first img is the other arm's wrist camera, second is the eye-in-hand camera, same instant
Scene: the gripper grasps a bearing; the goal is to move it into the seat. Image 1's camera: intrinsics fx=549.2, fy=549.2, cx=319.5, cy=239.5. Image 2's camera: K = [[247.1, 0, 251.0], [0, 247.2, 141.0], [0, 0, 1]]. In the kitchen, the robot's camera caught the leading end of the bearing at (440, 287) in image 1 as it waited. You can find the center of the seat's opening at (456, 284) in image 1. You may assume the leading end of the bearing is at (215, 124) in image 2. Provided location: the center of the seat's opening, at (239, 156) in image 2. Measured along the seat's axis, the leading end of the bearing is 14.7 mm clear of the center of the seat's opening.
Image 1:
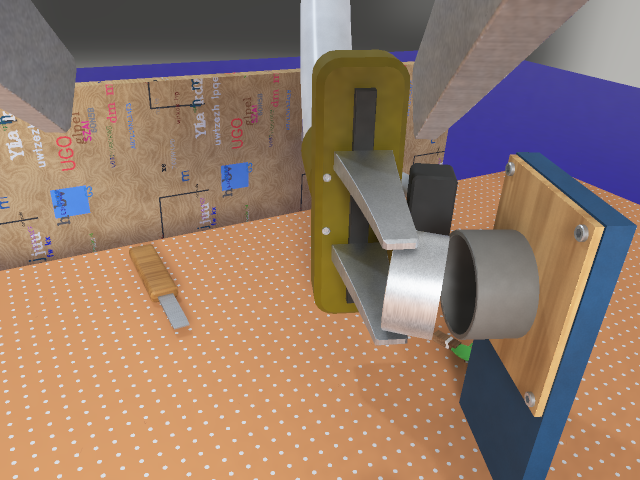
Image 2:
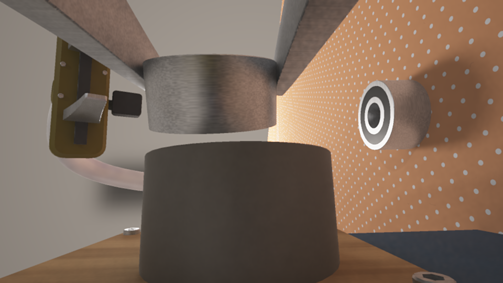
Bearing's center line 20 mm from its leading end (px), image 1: (395, 279)
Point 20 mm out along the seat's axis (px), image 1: (416, 284)
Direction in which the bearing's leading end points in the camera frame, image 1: [0.96, 0.17, -0.21]
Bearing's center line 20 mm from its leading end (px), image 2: (212, 70)
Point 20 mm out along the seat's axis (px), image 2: (238, 94)
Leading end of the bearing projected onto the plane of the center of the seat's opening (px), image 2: (215, 162)
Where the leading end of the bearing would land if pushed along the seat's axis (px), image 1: (472, 287)
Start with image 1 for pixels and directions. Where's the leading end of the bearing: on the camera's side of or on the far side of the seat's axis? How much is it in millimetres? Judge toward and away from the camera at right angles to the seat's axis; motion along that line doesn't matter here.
Camera's side, 19.7 mm
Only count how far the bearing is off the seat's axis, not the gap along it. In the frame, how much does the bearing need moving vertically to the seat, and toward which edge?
1.5 mm, toward the top edge
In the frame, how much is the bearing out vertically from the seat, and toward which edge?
1.5 mm, toward the bottom edge
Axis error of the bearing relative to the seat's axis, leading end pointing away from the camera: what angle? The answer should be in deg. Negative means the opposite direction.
-18
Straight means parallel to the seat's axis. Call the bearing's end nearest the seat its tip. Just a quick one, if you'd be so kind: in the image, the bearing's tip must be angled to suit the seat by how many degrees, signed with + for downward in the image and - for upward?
-12°
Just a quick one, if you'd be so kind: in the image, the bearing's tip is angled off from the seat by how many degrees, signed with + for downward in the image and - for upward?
+12°
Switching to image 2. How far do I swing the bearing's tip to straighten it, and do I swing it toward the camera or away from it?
21°, toward the camera
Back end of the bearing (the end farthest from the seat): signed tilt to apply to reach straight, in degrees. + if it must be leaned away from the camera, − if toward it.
21°
